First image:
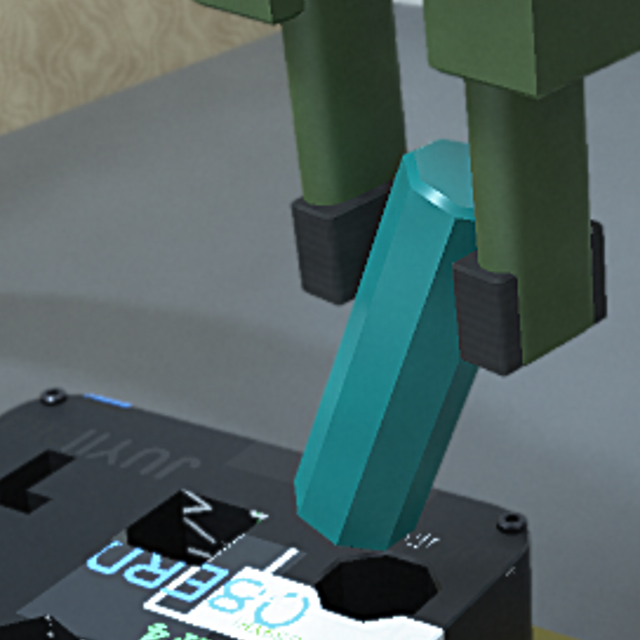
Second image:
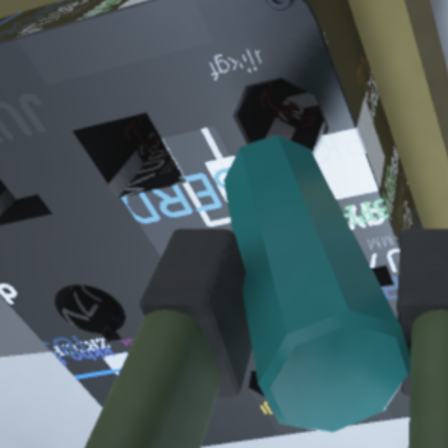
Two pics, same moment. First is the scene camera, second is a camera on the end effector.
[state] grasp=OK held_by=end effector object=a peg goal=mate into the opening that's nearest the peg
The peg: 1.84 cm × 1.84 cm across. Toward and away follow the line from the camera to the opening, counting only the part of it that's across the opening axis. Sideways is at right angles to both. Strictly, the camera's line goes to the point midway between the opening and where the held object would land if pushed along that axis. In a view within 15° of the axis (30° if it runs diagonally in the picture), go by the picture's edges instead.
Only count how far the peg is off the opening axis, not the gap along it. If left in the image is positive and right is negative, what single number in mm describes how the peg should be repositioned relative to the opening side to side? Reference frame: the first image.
-2.8 mm

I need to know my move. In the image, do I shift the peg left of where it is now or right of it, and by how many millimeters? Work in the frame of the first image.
Right of it, 2.8 mm

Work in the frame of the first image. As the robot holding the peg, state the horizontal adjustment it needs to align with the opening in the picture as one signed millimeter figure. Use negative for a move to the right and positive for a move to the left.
-2.8 mm

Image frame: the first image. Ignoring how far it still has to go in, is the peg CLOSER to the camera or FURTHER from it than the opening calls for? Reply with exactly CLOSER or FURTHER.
CLOSER

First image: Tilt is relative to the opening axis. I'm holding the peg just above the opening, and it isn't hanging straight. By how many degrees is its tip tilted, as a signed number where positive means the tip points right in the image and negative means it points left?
-18°

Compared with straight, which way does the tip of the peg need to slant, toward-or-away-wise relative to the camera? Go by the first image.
Toward the camera

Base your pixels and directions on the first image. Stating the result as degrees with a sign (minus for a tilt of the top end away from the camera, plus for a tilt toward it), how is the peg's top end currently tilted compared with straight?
+13°
